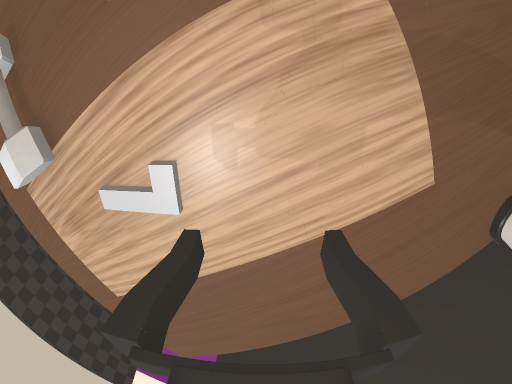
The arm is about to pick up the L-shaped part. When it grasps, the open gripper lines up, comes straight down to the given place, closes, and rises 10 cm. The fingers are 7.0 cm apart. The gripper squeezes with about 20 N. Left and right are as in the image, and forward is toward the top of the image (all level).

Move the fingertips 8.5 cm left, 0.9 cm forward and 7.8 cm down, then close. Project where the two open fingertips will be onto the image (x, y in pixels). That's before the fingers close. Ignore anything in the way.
[136, 174] and [205, 173]

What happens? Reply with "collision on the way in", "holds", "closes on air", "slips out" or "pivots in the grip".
holds

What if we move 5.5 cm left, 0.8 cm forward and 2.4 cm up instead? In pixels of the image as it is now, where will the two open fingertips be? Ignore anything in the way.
[101, 251] and [219, 263]

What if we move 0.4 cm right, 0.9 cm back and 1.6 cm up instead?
[206, 273] and [332, 273]
